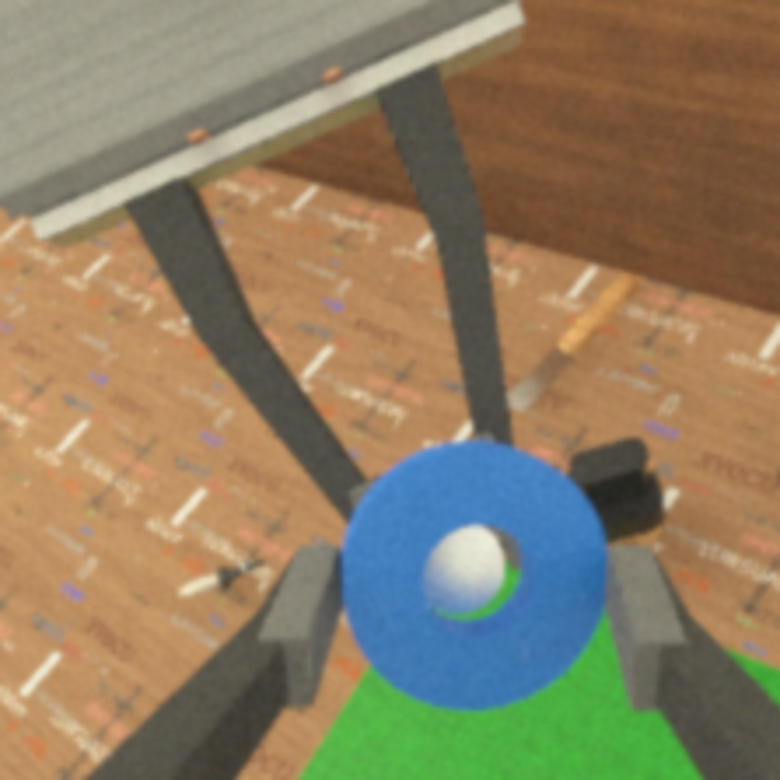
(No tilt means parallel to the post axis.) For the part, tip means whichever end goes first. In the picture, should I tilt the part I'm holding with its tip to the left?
No

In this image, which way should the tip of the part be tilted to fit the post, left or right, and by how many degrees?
Right, 11 degrees

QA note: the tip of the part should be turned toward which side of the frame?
Right

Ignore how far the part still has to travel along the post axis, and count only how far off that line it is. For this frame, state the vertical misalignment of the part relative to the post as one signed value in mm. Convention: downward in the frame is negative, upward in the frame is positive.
+2.3 mm

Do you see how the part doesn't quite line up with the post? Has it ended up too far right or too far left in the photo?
It's ended up too far right.

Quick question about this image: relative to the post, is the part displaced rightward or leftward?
It's displaced rightward.

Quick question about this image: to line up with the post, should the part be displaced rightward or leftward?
It should be displaced leftward.
